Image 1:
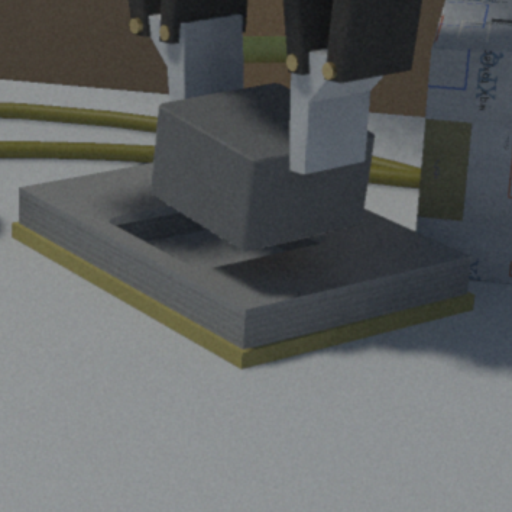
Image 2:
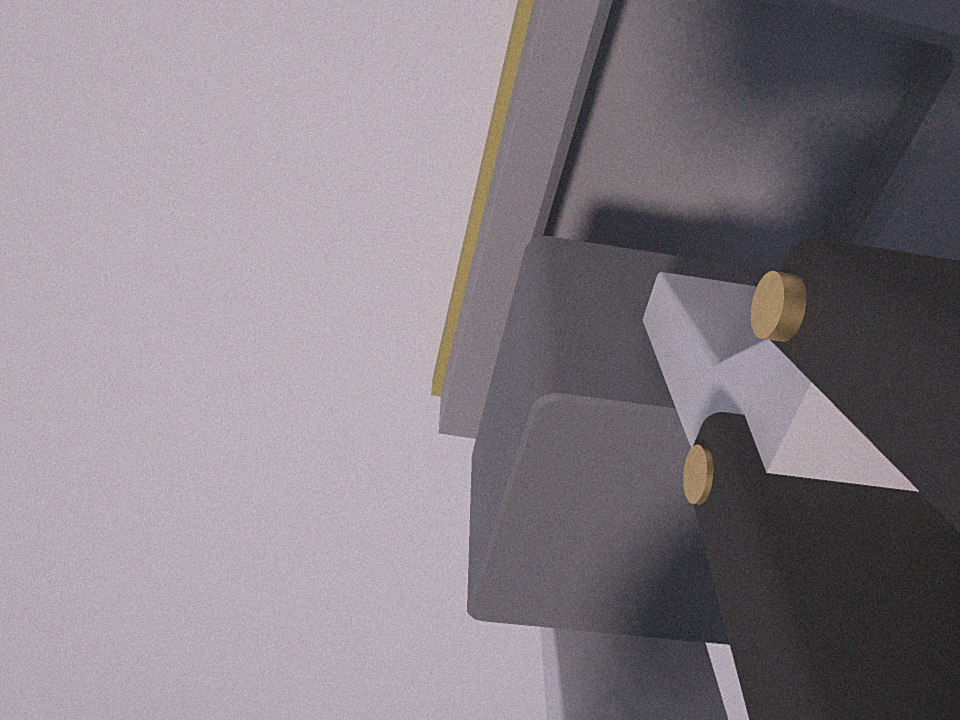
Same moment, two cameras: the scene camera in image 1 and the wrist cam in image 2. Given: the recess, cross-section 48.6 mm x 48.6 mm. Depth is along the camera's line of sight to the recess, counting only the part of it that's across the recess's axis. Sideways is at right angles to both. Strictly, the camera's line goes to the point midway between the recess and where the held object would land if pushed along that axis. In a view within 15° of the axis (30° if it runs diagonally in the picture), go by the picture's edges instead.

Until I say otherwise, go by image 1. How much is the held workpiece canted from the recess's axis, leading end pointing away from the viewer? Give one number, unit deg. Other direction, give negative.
4

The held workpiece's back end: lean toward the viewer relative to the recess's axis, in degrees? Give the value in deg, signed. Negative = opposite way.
4

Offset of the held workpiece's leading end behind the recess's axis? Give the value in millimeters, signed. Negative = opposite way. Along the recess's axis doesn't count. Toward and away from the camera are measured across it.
-24.6

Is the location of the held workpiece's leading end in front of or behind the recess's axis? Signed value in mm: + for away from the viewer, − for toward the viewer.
-24.6

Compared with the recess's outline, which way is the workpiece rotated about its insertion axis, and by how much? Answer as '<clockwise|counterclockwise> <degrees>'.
counterclockwise 2

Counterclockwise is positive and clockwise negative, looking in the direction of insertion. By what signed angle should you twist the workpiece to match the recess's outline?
-2°

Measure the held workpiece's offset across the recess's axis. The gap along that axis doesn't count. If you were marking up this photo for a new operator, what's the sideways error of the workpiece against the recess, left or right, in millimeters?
Right, 11.6 mm

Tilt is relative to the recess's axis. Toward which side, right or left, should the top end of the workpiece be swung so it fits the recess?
left

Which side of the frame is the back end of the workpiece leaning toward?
Right
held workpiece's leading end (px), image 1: (256, 208)
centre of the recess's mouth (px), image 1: (217, 229)
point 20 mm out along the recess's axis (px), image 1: (220, 169)
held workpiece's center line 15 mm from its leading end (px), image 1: (261, 162)
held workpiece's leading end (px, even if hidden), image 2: (649, 383)
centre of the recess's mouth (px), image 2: (728, 185)
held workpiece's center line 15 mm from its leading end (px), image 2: (664, 461)
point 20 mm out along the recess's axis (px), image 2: (767, 254)
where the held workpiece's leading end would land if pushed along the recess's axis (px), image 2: (632, 321)
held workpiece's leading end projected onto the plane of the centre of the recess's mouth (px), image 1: (253, 258)

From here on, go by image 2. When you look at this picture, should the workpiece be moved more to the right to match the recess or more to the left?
right

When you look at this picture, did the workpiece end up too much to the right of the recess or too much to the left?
left
